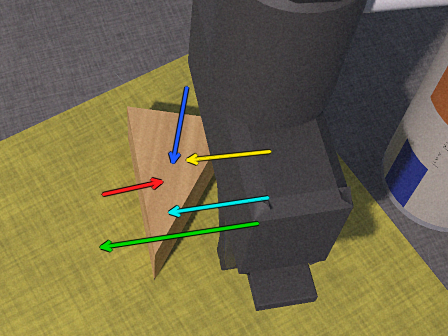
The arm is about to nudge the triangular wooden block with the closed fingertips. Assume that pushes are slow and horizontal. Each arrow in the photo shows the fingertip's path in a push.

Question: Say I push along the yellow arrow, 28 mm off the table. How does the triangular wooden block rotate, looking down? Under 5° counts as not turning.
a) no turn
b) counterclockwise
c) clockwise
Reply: b
